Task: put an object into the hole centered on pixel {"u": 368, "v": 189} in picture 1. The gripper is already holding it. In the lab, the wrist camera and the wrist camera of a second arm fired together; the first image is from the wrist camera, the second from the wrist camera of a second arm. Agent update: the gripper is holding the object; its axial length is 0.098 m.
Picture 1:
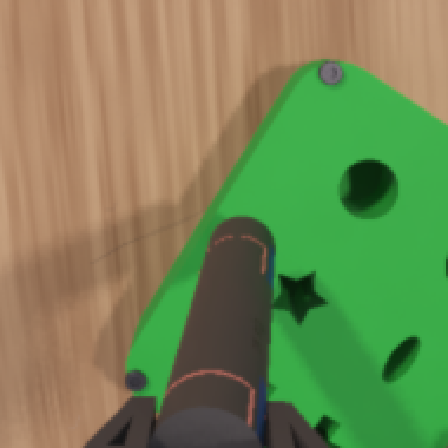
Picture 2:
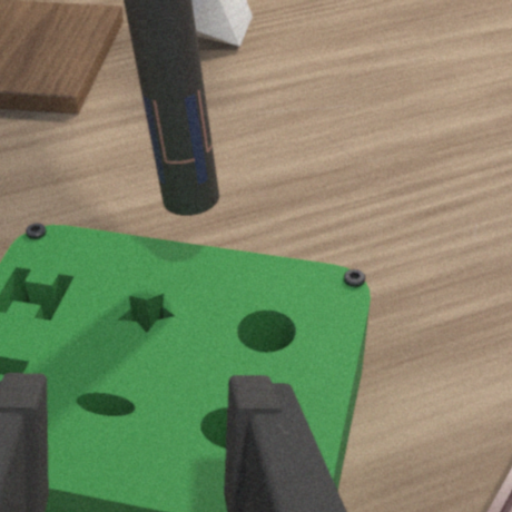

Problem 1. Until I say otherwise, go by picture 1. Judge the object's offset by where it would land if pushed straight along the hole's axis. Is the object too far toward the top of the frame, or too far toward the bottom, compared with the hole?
Too far toward the bottom
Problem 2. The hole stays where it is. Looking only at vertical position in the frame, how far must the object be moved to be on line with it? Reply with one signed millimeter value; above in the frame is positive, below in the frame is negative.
+10 mm
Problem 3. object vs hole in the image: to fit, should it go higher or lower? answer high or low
high
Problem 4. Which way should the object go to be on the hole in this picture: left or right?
right
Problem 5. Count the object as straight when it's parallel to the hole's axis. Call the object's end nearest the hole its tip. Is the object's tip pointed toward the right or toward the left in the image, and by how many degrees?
Toward the right, 4°
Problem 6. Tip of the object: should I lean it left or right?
Left.
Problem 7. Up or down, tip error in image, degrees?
Up 4°
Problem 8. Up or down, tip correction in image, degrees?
Down 4°
